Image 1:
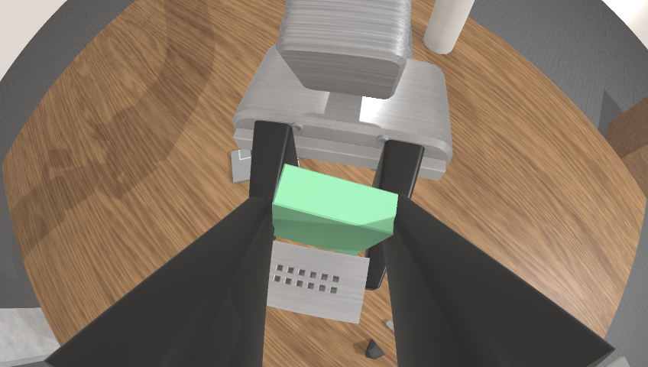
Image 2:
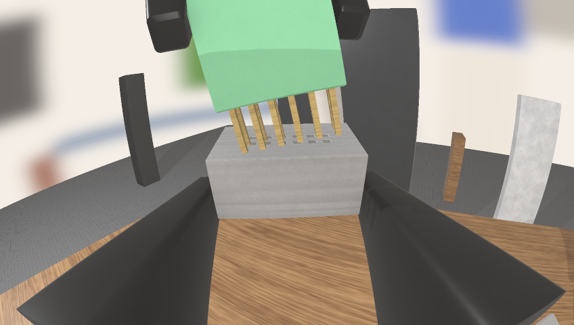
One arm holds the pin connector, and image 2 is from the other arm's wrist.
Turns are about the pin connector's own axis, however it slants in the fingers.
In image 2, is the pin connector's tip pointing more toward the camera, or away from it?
Away

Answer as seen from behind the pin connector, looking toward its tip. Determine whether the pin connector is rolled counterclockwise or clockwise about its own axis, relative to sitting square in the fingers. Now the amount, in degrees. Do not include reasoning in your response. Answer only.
13.3° clockwise
